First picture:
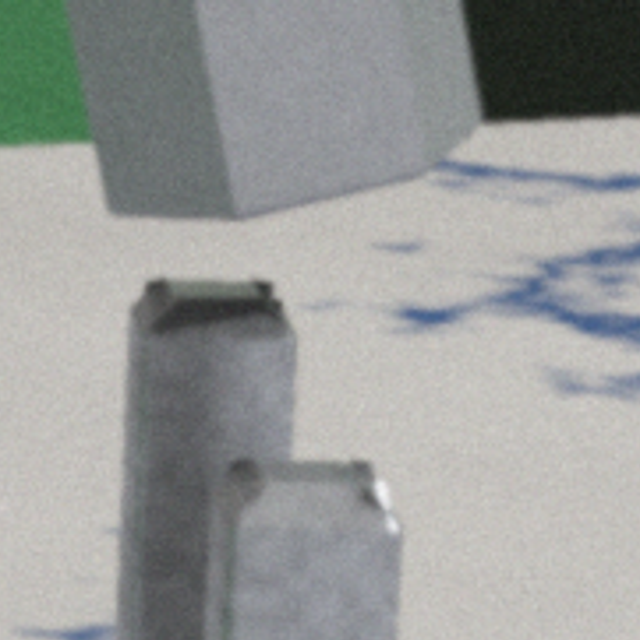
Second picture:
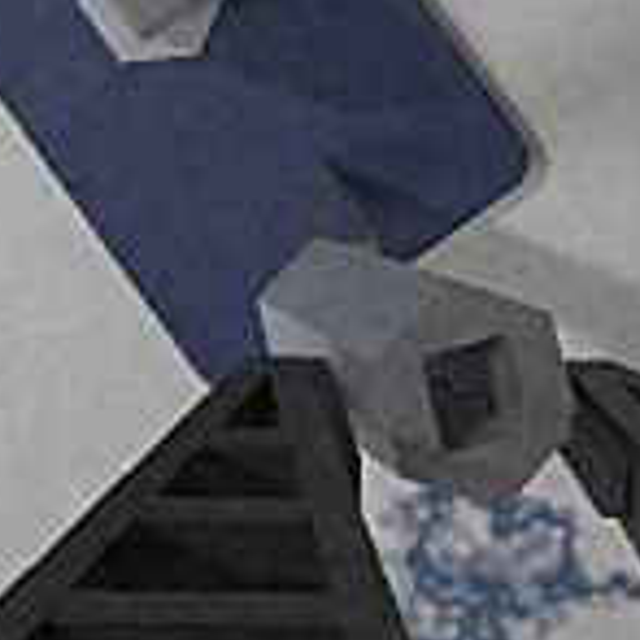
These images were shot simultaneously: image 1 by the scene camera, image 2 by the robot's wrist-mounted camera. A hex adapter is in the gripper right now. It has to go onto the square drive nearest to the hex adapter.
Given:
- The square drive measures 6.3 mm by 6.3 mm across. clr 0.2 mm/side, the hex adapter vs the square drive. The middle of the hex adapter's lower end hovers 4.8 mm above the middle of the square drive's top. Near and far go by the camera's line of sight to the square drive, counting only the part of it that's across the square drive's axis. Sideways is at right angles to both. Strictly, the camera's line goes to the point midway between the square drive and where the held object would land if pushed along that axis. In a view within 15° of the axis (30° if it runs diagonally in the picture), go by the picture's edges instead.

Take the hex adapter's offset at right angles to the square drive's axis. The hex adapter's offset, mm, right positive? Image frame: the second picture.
-3.0 mm

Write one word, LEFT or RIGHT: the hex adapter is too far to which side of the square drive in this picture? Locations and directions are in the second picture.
LEFT
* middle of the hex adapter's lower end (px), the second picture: (337, 321)

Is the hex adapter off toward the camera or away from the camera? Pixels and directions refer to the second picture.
away from the camera

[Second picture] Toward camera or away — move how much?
0.6 mm toward the camera.
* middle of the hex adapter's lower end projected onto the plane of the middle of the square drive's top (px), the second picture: (332, 307)
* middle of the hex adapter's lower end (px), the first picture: (296, 174)

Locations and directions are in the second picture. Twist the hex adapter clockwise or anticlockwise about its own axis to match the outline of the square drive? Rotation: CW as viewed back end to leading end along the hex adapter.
anticlockwise

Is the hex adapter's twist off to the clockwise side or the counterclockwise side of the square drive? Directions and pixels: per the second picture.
clockwise
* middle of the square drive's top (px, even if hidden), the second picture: (359, 289)
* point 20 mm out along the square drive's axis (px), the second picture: (387, 354)
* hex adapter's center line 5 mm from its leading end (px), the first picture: (273, 56)
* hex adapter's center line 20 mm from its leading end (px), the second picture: (410, 359)

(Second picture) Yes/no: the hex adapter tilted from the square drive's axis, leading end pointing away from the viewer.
yes
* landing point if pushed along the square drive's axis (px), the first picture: (290, 290)
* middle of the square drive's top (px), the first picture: (214, 288)

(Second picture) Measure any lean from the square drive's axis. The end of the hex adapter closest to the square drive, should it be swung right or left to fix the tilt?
It should be swung right.

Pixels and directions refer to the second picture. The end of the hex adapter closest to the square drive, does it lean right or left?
It leans left.
